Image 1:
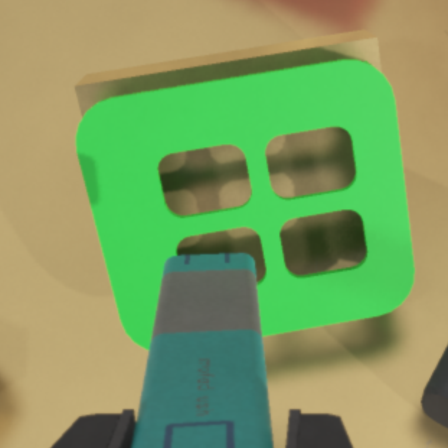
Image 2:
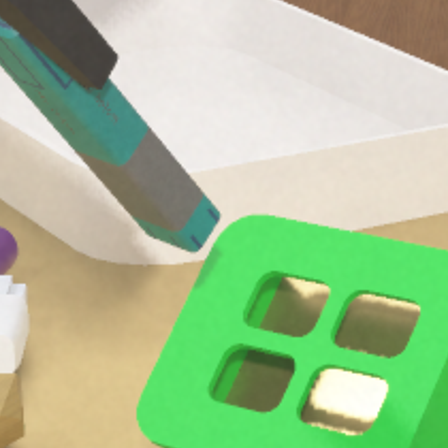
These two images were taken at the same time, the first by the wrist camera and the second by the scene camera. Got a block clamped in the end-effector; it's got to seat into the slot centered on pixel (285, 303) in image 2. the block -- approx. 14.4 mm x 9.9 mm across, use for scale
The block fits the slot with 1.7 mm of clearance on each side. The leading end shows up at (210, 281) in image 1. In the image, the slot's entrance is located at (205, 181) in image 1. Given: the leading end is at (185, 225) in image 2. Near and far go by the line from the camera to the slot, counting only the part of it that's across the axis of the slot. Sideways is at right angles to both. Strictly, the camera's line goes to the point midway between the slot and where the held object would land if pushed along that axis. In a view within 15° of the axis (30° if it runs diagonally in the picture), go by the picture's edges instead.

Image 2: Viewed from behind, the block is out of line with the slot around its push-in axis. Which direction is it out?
Clockwise
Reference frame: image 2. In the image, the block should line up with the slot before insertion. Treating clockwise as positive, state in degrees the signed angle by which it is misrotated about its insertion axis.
+8°
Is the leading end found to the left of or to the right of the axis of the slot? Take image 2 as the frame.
left
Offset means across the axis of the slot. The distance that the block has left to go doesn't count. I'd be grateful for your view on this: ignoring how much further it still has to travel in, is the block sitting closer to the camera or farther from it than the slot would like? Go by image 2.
closer
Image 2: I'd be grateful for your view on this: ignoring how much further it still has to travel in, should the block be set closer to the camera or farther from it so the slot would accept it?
farther
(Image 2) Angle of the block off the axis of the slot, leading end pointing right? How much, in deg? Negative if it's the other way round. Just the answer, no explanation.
0
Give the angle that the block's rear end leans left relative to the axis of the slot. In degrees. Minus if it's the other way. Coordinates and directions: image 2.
0
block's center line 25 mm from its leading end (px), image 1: (208, 343)
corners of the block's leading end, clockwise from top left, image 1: (170, 259), (248, 256), (250, 303), (173, 306)
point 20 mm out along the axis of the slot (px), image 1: (203, 207)
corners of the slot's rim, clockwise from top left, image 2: (263, 268), (335, 283), (309, 340), (237, 324)
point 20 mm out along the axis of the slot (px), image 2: (245, 254)
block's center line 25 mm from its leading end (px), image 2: (127, 157)
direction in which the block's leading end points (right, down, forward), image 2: [0.41, 0.59, 0.70]
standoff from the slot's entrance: 42.1 mm
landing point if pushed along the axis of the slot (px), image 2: (274, 331)
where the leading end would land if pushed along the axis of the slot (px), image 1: (212, 211)
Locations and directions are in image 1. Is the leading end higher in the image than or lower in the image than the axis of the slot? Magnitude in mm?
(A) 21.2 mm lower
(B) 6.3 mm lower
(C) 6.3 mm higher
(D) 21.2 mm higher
B
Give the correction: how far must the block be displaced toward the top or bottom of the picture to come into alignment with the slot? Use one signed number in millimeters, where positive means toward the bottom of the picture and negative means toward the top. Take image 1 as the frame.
-6.3 mm
